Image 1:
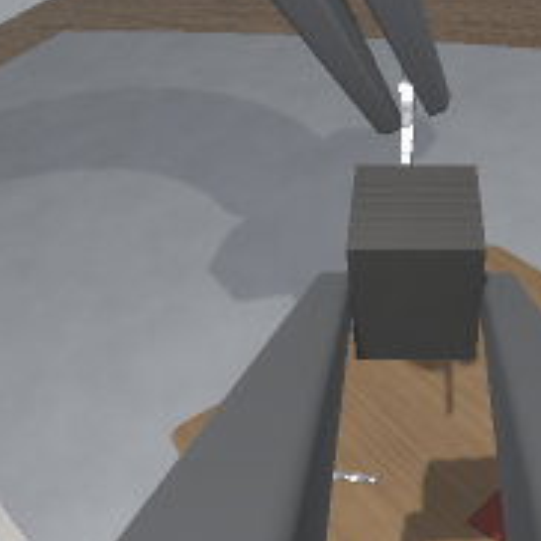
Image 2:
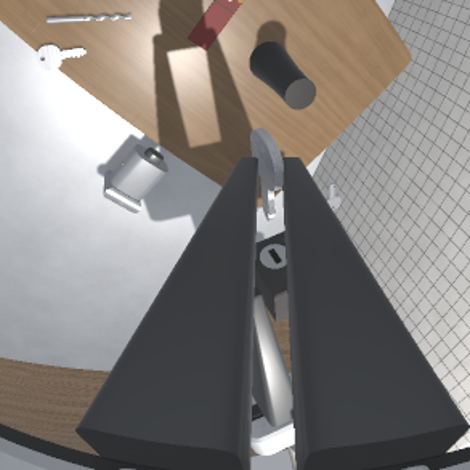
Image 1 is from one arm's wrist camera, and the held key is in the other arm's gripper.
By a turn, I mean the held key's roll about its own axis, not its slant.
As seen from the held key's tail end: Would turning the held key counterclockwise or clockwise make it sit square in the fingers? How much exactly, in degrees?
25° clockwise

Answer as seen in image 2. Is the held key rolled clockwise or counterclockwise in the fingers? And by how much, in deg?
25° counterclockwise

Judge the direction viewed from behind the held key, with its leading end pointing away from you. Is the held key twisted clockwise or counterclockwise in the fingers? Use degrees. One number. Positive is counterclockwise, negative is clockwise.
+25

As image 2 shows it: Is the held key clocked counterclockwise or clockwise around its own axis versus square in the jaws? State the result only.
counterclockwise
